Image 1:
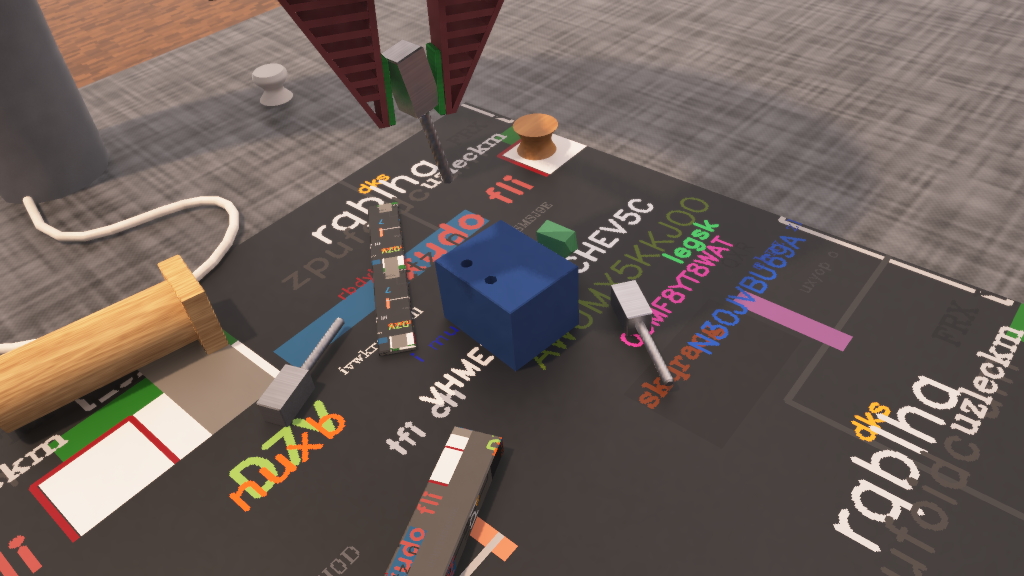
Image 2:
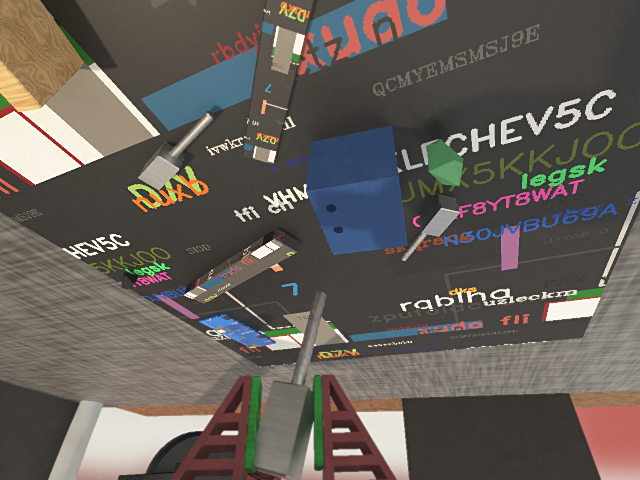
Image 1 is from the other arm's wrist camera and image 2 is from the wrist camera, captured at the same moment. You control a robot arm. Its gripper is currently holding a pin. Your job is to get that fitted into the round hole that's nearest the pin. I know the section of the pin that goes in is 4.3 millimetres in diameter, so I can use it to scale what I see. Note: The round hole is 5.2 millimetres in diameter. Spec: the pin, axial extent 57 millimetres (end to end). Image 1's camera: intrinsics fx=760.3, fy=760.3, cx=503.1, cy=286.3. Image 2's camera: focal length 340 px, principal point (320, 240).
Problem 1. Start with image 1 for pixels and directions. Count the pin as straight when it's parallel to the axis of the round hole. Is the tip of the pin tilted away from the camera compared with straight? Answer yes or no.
yes
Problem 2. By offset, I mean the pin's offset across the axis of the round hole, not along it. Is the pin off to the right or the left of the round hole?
It's off to the left.
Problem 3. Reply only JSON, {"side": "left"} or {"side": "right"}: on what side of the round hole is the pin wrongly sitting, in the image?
{"side": "left"}
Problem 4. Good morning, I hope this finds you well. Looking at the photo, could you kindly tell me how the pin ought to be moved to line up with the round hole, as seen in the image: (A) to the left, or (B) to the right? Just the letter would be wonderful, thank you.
B
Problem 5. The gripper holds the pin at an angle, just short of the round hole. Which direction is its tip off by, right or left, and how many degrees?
Right, 10 degrees
